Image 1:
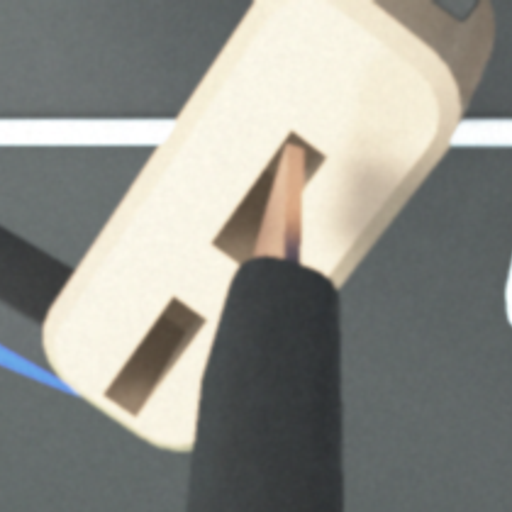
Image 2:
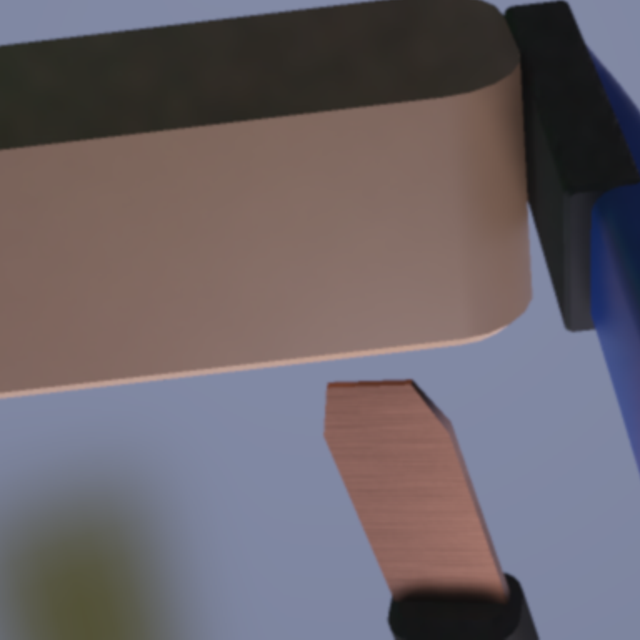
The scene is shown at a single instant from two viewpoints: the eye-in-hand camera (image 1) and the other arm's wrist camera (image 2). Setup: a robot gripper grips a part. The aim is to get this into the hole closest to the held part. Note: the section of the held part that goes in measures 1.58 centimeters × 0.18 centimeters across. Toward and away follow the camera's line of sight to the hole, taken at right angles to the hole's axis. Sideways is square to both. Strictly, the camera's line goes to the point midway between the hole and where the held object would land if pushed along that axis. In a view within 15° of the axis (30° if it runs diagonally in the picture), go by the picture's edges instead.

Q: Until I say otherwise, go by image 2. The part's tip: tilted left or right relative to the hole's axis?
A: left
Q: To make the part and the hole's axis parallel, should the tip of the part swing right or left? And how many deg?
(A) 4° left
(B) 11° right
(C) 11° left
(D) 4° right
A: B
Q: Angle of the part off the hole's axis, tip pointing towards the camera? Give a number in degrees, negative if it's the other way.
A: 8
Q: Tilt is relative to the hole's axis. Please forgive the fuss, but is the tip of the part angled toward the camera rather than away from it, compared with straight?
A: Yes
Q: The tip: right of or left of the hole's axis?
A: right
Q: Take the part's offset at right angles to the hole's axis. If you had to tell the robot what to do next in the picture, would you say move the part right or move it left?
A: I'd say move it left.
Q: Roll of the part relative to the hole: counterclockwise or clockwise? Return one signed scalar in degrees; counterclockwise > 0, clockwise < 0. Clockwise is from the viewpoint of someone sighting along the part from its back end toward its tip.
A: 17
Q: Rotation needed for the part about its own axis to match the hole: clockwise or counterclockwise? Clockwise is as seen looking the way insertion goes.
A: clockwise
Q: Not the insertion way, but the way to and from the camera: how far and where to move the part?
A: 1.0 mm farther from the camera
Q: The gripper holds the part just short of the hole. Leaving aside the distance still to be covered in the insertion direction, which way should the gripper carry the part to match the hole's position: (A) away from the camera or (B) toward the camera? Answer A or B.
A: A
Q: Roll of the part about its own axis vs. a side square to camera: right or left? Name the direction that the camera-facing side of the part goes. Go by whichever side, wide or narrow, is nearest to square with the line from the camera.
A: left
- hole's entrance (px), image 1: [267, 201]
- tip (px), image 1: [277, 186]
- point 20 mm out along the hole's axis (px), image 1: [226, 272]
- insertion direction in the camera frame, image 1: [0.16, -0.62, 0.77]
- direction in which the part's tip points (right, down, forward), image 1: [-0.06, -0.58, 0.81]
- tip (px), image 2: [369, 383]
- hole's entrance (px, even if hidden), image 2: [281, 302]
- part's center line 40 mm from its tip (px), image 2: [448, 587]
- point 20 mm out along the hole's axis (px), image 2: [303, 441]
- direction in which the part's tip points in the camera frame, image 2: [-0.28, -0.78, -0.56]
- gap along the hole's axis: 12.1 mm
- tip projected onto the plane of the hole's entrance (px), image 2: [358, 296]
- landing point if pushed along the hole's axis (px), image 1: [301, 146]
